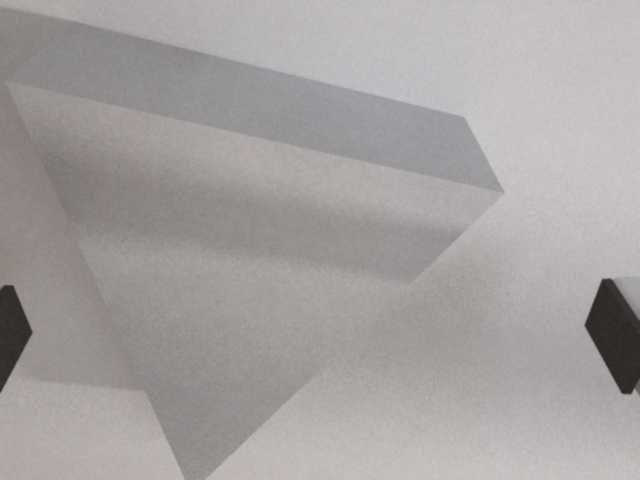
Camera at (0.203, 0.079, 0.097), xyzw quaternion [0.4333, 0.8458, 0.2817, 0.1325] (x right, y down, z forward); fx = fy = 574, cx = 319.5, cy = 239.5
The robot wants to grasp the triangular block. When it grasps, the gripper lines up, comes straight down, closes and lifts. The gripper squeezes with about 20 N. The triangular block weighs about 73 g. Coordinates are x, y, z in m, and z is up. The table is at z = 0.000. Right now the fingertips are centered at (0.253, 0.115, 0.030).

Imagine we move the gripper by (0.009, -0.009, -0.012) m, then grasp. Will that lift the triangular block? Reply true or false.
true

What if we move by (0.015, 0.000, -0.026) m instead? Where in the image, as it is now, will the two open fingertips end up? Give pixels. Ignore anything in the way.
(49, 264) and (482, 259)

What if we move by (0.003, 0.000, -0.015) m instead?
(52, 259) and (545, 254)

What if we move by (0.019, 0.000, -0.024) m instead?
(38, 283) and (470, 278)
